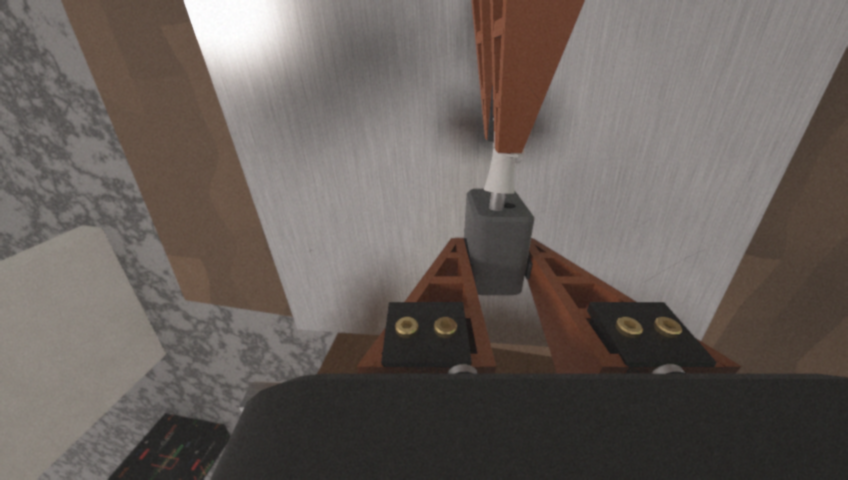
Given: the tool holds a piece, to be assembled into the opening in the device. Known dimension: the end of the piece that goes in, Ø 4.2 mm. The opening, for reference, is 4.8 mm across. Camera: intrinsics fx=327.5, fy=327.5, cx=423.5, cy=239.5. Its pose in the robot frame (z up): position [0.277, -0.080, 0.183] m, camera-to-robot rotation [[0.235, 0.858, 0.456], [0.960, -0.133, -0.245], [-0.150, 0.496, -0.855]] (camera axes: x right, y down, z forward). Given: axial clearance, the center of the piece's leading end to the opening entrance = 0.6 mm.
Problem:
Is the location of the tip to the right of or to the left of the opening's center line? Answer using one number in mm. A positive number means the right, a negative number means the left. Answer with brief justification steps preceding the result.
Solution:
Tip at (496, 209), opening at (507, 205)
Gap along the axis ≈ 0.6 mm
Pushed straight in, it lands at (495, 211)
Its miss has a component of 11.3 px to the left
Scale that way ≈ 3.41 px/mm
Offset = 11.3 / 3.41 = 3.3 mm
So: -3.3
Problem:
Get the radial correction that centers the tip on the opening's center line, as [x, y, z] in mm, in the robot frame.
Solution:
[1.1, 3.7, -5.1]
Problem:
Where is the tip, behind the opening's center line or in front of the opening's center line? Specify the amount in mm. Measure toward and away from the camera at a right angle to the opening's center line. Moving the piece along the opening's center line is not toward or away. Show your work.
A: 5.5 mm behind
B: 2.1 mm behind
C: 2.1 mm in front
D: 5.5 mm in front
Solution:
Tip at (496, 209), opening at (507, 205)
Gap along the axis ≈ 0.6 mm
Pushed straight in, it lands at (495, 211)
Its miss has a component of 6.9 px toward the viewer
Scale that way ≈ 1.25 px/mm
Offset = 6.9 / 1.25 = 5.5 mm
So: D
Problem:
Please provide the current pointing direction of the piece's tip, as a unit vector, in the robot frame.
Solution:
[0.93, -0.28, 0.23]
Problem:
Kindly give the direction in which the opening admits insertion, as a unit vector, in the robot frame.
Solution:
[0.97, -0.23, 0.03]
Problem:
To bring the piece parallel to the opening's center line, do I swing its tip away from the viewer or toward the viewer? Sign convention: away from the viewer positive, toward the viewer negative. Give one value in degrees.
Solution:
12
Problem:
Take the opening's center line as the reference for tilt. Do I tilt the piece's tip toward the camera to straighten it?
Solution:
No.
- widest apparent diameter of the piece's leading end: 14 px
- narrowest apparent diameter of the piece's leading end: 3 px
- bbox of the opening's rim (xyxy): [500, 202, 515, 208]
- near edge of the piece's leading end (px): (495, 210)
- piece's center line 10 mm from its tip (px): (501, 175)
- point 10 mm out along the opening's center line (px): (512, 173)
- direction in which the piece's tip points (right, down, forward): [-0.09, 0.95, 0.30]
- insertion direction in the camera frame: [0.00, 0.88, 0.47]
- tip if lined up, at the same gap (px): (508, 203)
